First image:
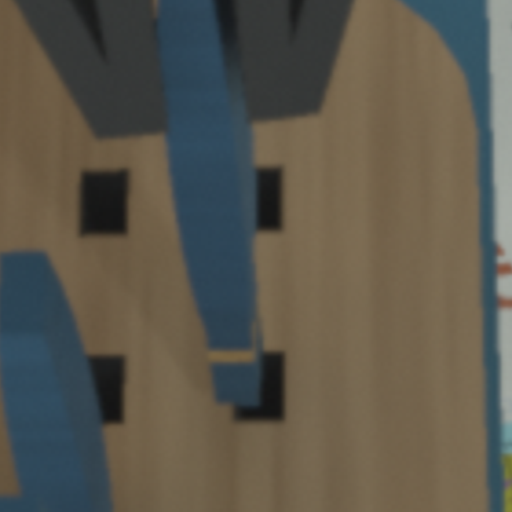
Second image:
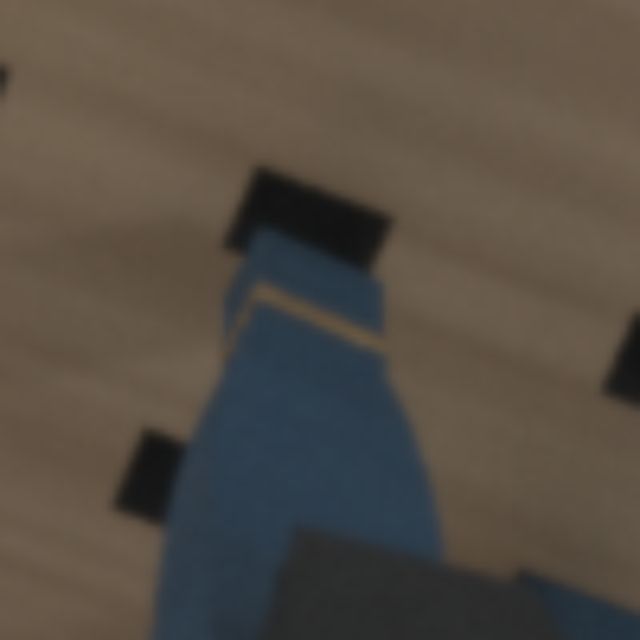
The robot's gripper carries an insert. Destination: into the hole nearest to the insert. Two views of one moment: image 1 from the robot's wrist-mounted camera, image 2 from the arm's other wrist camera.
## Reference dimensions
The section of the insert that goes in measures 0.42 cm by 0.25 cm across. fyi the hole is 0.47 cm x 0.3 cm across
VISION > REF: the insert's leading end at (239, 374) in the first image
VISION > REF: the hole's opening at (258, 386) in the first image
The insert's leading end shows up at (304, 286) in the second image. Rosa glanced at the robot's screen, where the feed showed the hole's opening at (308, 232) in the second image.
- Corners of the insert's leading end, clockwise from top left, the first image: (220, 342), (263, 343), (259, 407), (215, 405)
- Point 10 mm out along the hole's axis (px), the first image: (249, 297)
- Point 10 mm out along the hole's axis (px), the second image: (307, 349)
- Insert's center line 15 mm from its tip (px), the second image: (302, 475)
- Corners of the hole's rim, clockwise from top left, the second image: (256, 163), (396, 217), (359, 301), (219, 248)
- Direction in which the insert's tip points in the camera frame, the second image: [-0.01, -0.24, 0.97]
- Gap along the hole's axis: 2 mm
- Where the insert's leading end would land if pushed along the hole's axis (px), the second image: (304, 264)
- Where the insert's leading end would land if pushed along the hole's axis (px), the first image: (241, 391)

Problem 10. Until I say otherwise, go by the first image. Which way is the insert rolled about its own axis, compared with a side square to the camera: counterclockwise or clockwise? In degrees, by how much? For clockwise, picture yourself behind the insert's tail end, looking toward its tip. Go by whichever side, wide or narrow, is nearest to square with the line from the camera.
Clockwise, 10°

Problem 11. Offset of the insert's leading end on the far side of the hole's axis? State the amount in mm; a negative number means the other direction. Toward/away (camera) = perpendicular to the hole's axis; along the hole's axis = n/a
0

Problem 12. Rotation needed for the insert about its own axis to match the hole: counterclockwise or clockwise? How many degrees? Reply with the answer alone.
Counterclockwise, 3°

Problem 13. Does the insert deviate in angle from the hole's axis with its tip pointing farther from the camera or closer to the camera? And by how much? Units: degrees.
0°

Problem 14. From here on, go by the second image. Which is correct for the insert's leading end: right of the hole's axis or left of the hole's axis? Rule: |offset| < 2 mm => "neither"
neither
